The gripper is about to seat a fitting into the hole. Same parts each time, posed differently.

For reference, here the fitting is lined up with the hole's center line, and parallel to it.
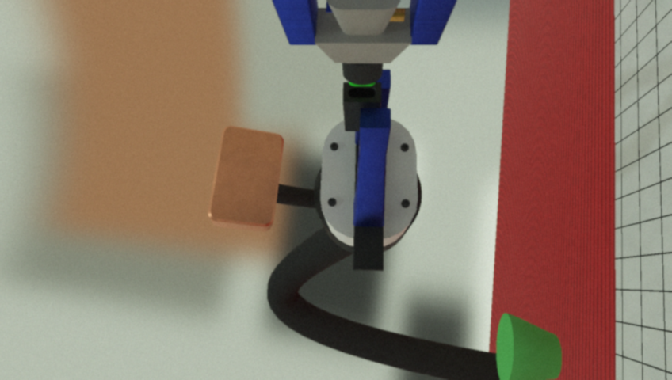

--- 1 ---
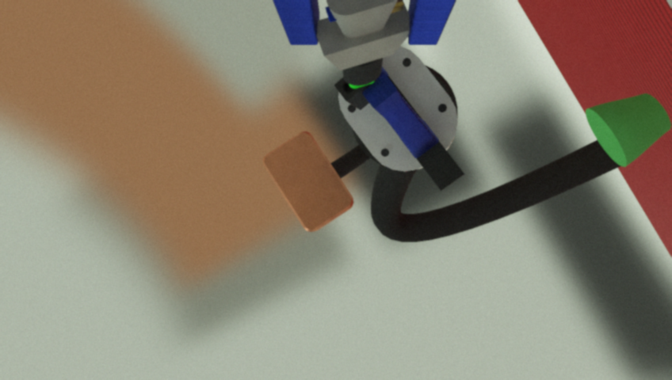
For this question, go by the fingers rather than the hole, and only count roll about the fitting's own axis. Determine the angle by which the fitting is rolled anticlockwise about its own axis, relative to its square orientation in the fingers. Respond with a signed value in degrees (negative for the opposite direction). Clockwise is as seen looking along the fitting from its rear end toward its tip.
+20
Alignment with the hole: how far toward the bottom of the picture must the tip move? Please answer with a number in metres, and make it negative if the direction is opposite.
-0.0029
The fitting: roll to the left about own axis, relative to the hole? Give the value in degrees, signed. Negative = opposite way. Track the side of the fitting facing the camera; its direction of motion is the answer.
+17
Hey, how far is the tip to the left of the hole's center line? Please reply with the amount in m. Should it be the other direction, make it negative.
-0.0056
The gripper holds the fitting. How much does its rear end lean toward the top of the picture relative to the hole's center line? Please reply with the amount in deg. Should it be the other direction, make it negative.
+20
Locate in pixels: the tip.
[362, 81]
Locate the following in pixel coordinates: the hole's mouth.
[354, 81]
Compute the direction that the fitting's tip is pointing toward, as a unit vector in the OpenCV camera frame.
[0.04, 0.26, 0.96]
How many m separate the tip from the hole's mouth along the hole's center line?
0.0119 m

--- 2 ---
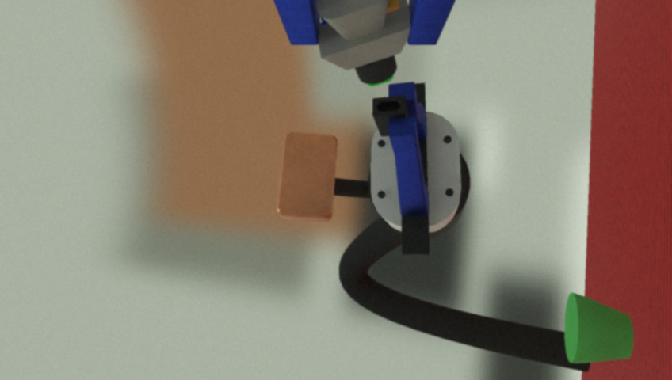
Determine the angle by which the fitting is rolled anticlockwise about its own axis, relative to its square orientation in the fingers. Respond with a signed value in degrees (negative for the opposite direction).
+12
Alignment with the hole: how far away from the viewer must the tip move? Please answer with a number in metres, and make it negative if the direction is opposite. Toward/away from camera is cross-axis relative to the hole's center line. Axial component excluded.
+0.0043
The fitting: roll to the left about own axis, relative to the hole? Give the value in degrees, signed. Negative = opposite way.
-12
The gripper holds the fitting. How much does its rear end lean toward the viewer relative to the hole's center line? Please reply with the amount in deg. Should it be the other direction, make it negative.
-3
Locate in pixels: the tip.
[380, 79]
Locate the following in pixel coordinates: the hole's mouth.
[388, 105]
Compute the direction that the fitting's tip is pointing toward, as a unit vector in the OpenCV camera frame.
[0.26, 0.24, 0.93]
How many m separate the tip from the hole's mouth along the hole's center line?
0.0289 m

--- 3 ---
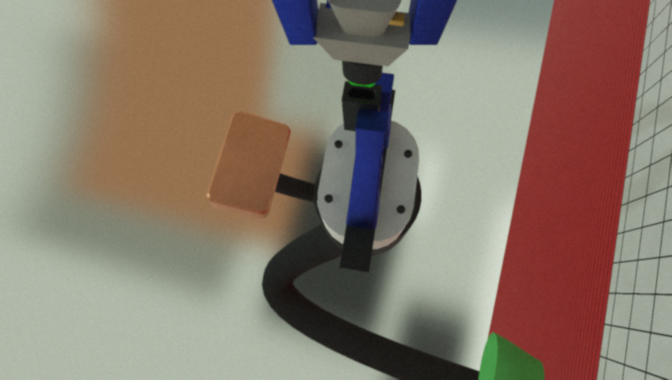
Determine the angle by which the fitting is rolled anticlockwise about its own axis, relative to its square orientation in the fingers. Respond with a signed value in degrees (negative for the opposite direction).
-8
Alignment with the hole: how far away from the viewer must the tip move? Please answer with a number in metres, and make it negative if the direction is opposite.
0.0000
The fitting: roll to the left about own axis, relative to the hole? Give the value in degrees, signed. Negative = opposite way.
0
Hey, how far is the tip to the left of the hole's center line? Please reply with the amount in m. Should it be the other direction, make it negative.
+0.0001
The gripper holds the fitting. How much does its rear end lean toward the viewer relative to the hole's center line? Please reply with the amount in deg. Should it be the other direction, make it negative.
0
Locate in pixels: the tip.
[361, 81]
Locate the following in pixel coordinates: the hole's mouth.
[361, 93]
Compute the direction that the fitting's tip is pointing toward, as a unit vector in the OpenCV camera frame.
[0.03, 0.26, 0.97]
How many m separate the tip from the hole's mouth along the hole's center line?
0.0073 m

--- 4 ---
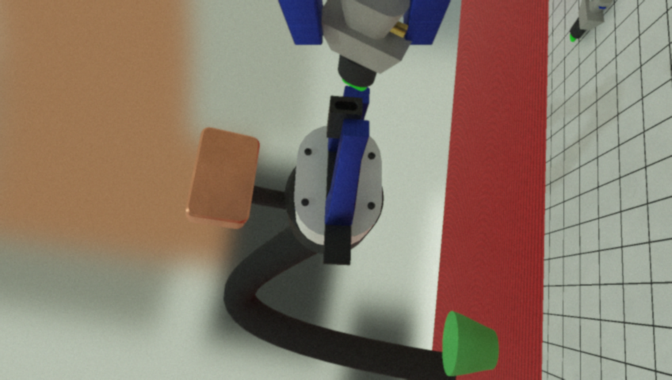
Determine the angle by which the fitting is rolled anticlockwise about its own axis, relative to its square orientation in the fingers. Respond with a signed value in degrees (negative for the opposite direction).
-25
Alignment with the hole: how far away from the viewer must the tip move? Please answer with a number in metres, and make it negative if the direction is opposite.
+0.0083
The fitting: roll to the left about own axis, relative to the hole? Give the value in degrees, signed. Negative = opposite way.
+25
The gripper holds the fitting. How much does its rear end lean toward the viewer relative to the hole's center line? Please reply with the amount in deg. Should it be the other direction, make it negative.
0
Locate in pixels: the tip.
[354, 83]
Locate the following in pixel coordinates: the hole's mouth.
[346, 105]
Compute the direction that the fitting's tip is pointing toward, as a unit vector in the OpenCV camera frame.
[-0.10, 0.29, 0.95]
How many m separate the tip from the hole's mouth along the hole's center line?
0.0287 m

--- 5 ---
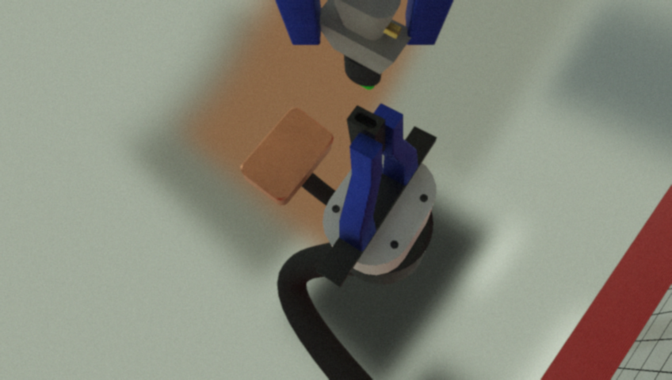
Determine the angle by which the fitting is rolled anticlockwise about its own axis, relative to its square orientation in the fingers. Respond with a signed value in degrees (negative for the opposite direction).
-32
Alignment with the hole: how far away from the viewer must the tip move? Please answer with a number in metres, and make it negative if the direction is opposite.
-0.0001
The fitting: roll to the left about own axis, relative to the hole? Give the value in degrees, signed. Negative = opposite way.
0
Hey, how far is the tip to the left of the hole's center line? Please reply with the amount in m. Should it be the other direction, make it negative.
0.0000
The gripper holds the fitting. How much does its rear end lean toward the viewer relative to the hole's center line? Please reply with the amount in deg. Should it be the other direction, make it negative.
+6
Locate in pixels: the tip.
[362, 81]
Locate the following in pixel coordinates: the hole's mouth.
[365, 119]
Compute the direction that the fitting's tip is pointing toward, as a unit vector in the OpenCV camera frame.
[0.04, 0.26, 0.96]
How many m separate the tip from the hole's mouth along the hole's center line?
0.0234 m

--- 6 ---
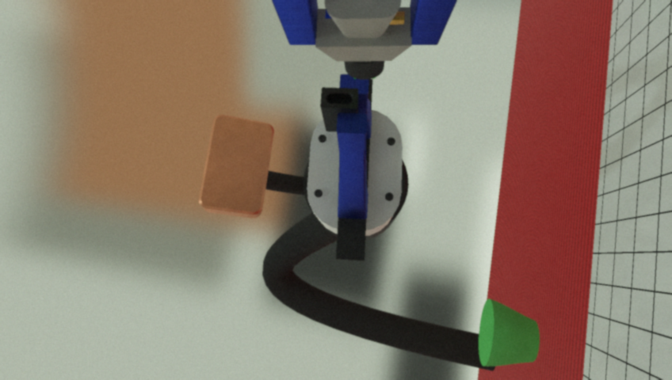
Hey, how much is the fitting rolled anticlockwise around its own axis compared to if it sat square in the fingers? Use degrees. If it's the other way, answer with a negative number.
0
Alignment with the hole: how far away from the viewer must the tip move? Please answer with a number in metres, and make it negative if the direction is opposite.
-0.0028
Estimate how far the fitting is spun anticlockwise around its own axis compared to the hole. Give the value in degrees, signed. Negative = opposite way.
+2
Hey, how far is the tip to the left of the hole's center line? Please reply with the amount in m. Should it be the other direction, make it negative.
-0.0091
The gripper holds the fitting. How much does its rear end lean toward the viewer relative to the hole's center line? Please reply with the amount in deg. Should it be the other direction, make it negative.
+3
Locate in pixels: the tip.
[364, 74]
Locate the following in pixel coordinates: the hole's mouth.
[339, 97]
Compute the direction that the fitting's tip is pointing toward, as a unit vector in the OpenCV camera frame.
[0.07, 0.15, 0.99]
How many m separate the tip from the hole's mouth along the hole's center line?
0.0108 m

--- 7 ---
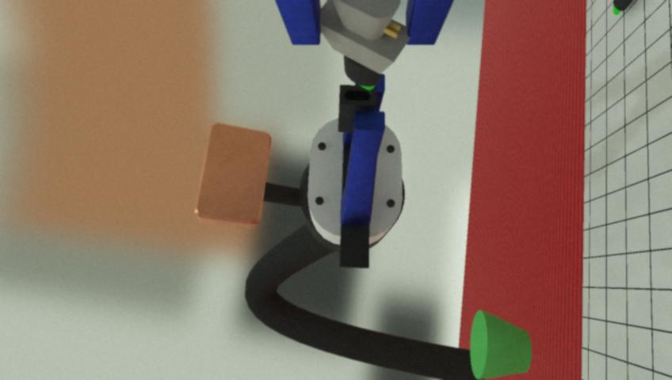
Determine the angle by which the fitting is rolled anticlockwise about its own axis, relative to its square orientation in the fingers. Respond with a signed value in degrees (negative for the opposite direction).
-31
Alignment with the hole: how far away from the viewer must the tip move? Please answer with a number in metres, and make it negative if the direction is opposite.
+0.0015
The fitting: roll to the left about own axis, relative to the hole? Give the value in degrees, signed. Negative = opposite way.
+31
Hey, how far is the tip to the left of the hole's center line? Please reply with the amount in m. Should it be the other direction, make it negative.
-0.0009
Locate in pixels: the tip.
[362, 81]
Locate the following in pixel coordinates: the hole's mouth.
[357, 94]
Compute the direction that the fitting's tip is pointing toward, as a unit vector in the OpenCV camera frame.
[0.04, 0.26, 0.96]
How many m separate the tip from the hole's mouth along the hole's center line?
0.0113 m
